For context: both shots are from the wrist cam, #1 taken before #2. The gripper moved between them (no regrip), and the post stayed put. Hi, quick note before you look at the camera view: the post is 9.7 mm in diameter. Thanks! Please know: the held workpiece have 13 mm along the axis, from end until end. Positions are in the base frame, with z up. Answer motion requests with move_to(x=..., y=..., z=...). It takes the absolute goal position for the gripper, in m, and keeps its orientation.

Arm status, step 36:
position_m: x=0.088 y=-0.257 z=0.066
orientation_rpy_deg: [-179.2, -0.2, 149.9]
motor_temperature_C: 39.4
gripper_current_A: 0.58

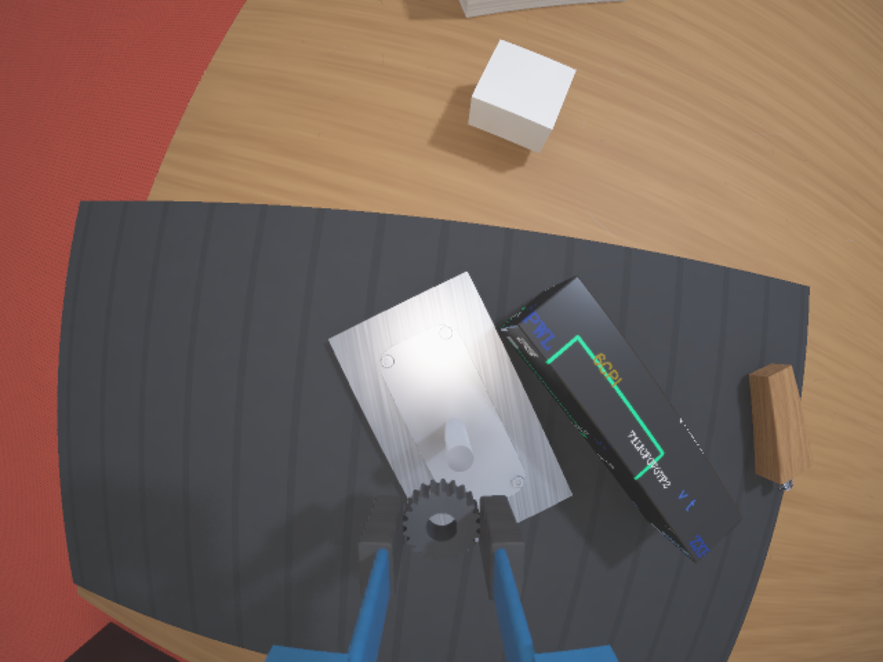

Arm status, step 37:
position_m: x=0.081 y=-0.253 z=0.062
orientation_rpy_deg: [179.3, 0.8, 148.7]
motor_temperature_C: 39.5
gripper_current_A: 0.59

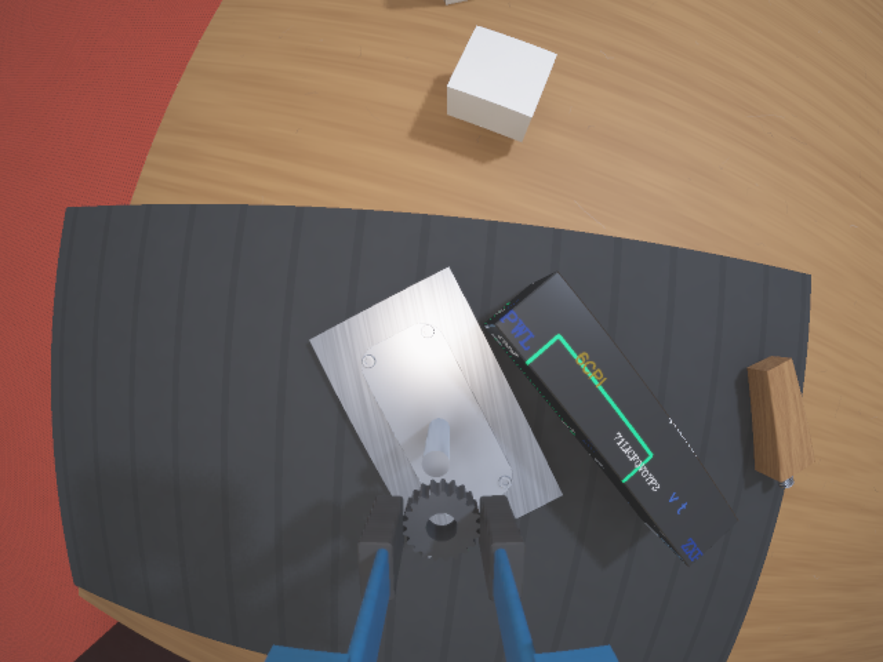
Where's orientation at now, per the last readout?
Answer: [179.3, 0.8, 148.7]
